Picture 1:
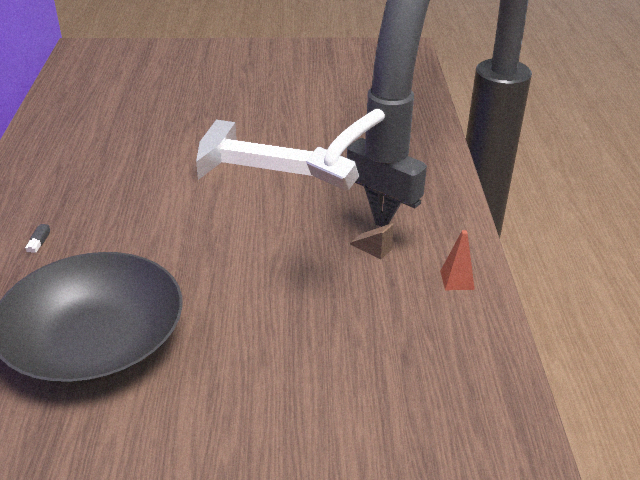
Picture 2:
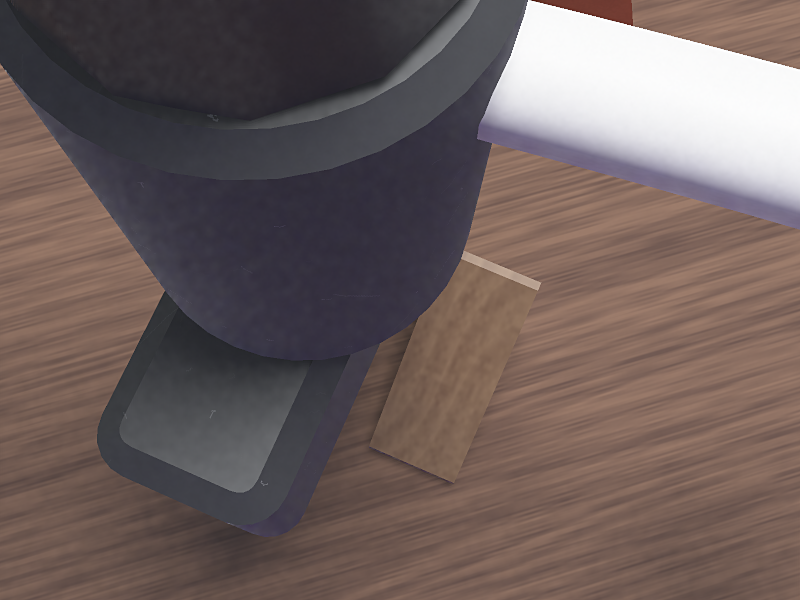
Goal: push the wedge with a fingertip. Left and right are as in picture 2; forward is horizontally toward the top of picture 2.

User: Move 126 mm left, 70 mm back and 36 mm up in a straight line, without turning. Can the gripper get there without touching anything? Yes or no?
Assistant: Yes
